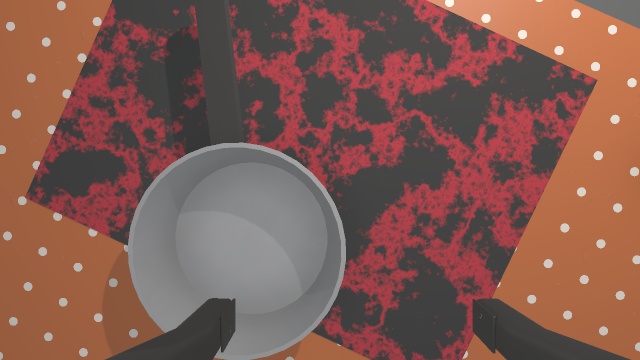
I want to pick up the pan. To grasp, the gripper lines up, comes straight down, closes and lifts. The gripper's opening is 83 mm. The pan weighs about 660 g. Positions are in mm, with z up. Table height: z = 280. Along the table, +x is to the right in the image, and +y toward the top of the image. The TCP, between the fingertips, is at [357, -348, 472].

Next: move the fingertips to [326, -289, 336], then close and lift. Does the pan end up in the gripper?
No

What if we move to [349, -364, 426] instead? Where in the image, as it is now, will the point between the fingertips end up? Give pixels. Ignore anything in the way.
[328, 308]

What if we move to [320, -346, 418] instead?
[270, 267]
